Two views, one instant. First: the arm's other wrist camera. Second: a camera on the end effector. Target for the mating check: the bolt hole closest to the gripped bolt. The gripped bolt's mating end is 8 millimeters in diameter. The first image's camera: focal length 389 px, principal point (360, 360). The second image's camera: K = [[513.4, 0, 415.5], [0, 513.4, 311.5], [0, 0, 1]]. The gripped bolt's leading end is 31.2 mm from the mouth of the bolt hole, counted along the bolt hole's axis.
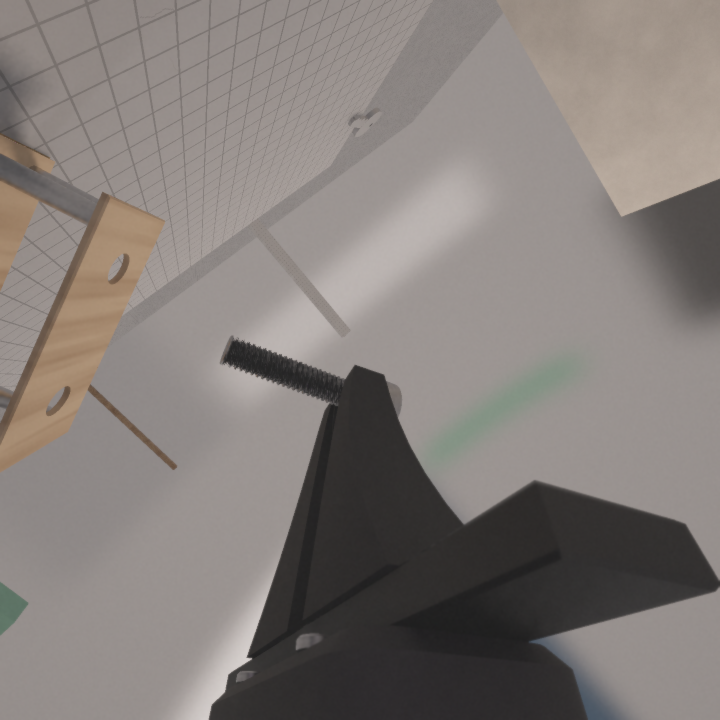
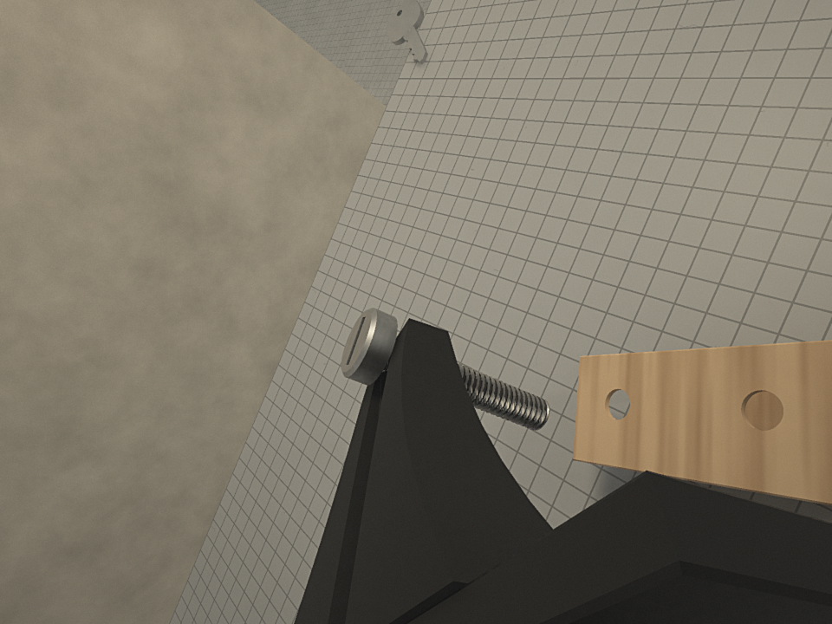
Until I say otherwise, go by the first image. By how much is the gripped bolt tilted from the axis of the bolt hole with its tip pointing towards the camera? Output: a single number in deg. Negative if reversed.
10
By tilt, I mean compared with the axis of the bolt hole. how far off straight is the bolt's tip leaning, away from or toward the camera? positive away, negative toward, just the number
-10°
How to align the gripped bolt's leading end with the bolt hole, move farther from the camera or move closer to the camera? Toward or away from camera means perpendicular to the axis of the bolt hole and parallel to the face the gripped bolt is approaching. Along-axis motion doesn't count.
Farther
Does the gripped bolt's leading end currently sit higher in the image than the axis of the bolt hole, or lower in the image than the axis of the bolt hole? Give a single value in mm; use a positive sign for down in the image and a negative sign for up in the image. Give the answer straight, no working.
6.1
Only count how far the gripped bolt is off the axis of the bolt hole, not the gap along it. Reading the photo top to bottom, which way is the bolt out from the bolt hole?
Toward the bottom
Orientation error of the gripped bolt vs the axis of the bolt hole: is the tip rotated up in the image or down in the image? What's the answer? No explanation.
Down
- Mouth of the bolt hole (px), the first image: (118, 269)
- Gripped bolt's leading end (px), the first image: (225, 349)
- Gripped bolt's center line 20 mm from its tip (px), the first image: (300, 377)
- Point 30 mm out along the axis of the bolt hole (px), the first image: (234, 326)
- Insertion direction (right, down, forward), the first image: [-0.87, -0.45, -0.20]
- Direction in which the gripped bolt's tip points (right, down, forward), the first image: [-0.86, -0.36, -0.37]
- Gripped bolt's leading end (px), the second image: (539, 414)
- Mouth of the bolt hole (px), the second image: (617, 404)
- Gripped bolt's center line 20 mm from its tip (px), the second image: (468, 386)
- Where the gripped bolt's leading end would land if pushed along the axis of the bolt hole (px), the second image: (631, 430)
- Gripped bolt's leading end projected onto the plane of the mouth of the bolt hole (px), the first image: (96, 287)
